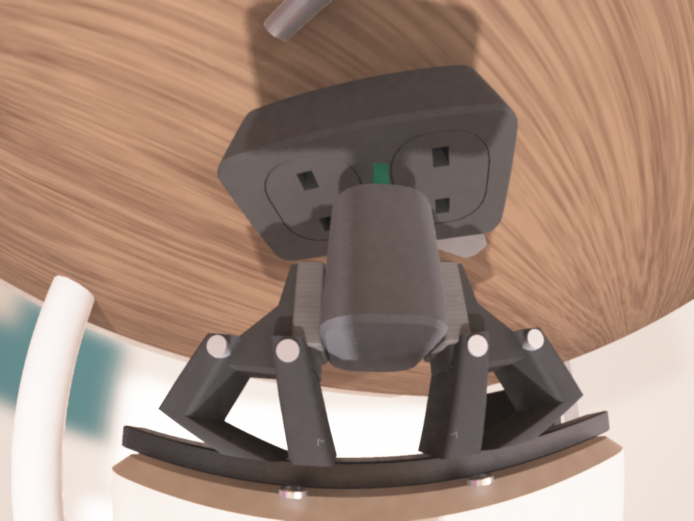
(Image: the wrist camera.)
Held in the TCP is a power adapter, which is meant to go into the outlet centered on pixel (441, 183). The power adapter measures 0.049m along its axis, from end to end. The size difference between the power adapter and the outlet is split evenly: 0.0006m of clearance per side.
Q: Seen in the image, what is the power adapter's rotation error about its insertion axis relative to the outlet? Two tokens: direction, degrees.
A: clockwise 15
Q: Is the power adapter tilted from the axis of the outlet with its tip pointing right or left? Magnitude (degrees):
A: 2 degrees right
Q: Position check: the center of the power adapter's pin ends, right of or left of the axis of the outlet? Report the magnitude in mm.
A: 21.7 mm left
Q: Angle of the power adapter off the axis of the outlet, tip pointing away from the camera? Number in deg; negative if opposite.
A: 0
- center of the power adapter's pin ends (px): (376, 198)
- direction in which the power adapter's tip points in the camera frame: [0.05, -0.83, 0.55]
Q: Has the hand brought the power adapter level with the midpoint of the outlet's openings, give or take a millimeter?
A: no
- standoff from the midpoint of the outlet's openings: 6.0 mm
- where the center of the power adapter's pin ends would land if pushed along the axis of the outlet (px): (375, 185)
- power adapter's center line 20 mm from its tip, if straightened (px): (380, 249)
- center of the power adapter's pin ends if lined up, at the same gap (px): (445, 195)
